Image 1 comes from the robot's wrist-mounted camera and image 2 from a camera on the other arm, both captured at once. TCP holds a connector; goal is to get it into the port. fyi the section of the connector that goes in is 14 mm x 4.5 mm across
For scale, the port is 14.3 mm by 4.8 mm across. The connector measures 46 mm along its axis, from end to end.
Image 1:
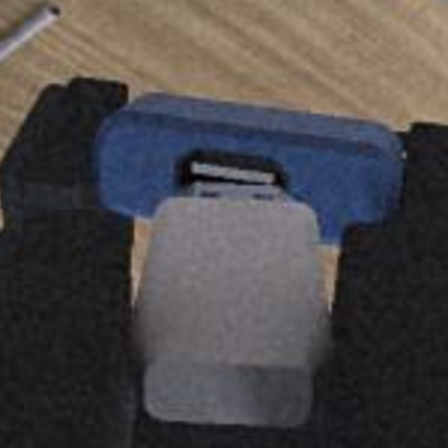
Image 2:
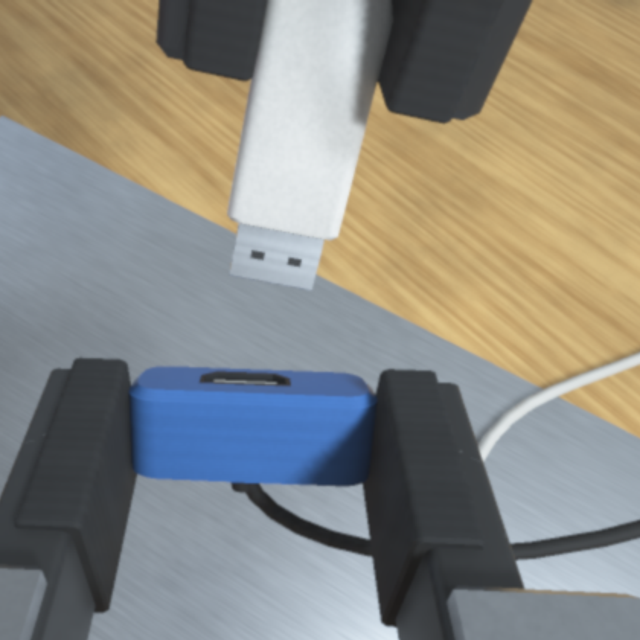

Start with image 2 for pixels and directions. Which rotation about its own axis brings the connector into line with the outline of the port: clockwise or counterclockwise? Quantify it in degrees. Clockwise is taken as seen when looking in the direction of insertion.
Clockwise, 3 degrees
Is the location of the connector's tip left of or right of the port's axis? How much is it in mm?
Right, 4 mm
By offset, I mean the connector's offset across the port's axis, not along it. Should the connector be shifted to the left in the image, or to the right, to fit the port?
It should be shifted to the left.
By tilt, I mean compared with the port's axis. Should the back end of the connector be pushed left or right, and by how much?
Left, 9°
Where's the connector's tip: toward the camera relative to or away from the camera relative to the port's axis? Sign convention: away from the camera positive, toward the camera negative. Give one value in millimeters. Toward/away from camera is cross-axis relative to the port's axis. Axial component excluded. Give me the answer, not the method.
+2
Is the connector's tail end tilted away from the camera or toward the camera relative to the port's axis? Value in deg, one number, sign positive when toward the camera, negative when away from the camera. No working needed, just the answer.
+4
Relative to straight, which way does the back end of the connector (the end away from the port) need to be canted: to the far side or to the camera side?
Far side
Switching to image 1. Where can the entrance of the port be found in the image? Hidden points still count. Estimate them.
(231, 174)
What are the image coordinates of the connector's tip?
(236, 201)
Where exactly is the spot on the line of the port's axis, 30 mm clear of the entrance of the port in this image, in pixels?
(184, 238)
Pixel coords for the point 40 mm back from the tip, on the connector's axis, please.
(229, 357)
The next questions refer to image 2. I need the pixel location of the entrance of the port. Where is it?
(245, 378)
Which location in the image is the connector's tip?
(269, 280)
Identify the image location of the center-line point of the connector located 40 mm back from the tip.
(328, 12)
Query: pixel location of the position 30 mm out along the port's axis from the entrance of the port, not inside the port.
(251, 203)
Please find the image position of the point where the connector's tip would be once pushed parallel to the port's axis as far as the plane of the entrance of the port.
(265, 376)
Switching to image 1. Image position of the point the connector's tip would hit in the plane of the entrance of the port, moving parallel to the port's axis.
(258, 167)
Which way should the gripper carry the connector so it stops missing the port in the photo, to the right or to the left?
It should carry it to the left.
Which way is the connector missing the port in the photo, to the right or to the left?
It's missing it to the right.
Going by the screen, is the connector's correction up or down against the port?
The correction is down on the screen.
